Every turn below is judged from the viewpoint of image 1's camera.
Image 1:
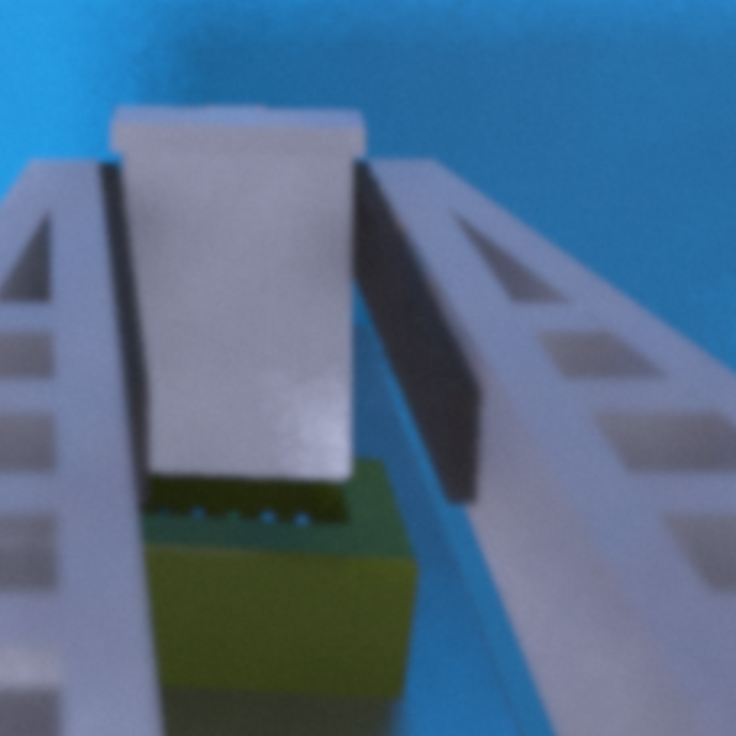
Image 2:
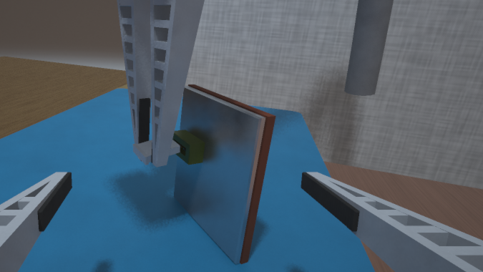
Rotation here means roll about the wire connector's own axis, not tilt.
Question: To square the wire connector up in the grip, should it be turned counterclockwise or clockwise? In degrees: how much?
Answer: 6° counterclockwise
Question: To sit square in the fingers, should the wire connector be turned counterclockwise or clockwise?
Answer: Counterclockwise
